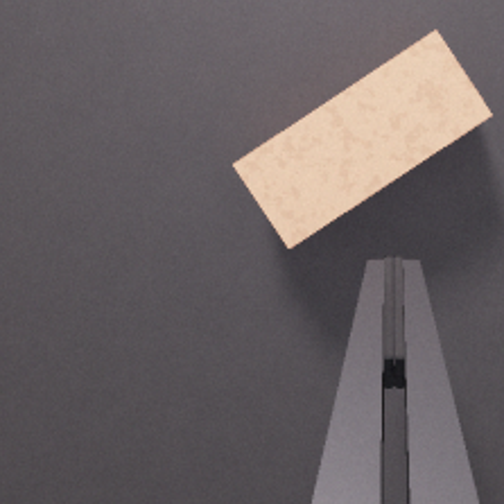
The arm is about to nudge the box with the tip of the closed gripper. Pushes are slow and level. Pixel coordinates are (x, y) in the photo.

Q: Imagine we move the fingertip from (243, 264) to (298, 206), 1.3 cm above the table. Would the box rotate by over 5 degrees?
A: No
